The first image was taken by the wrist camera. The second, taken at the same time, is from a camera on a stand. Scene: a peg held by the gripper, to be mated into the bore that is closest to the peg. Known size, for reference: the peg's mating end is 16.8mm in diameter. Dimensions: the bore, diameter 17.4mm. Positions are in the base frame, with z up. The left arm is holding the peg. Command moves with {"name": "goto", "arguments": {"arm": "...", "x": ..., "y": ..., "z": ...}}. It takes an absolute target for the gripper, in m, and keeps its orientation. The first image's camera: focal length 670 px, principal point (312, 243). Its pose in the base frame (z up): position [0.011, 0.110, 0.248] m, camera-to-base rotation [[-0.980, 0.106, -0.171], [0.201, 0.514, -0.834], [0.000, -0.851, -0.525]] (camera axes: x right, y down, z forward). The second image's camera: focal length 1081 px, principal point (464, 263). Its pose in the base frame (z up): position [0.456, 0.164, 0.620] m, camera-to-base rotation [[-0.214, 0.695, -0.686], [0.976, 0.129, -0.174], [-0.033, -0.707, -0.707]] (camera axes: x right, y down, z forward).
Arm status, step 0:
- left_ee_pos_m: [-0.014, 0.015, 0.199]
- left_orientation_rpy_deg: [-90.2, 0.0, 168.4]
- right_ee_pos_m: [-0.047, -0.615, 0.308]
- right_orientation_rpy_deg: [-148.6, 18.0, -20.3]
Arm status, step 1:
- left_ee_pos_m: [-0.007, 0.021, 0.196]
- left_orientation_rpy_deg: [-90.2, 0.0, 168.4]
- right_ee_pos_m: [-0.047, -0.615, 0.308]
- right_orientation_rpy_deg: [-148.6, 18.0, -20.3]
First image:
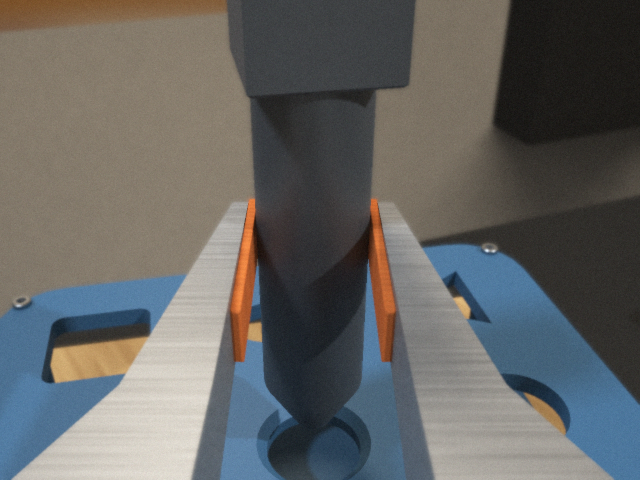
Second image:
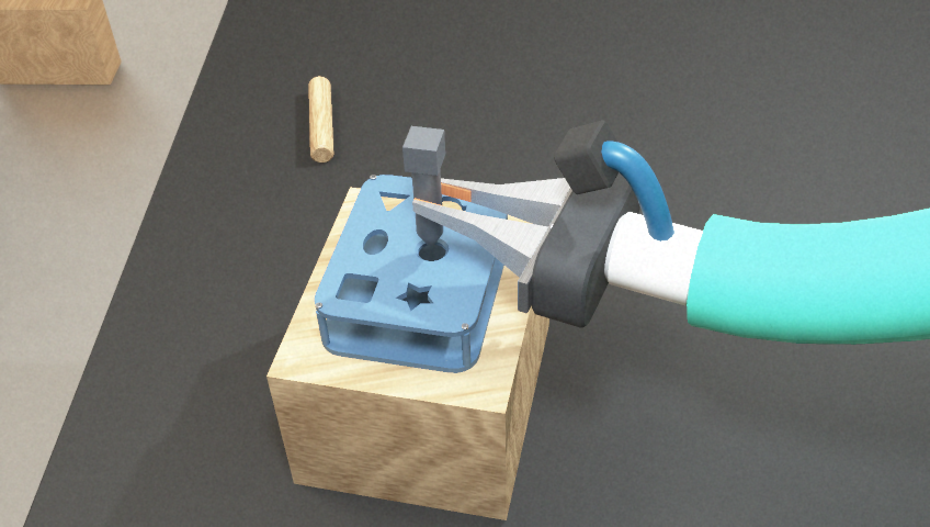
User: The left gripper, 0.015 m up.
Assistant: {"name": "goto", "arguments": {"arm": "left", "x": -0.007, "y": 0.021, "z": 0.211}}
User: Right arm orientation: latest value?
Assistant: [-148.6, 18.0, -20.3]
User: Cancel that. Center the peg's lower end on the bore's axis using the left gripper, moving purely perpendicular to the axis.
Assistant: {"name": "goto", "arguments": {"arm": "left", "x": -0.007, "y": 0.021, "z": 0.196}}
